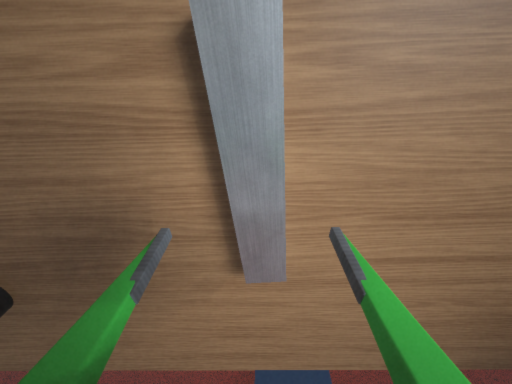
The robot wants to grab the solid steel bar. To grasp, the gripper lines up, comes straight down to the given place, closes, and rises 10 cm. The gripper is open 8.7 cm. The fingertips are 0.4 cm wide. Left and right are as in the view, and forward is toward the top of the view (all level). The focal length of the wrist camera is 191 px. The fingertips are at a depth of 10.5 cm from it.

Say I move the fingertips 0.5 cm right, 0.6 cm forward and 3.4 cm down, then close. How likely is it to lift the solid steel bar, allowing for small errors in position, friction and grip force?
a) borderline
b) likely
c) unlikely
b
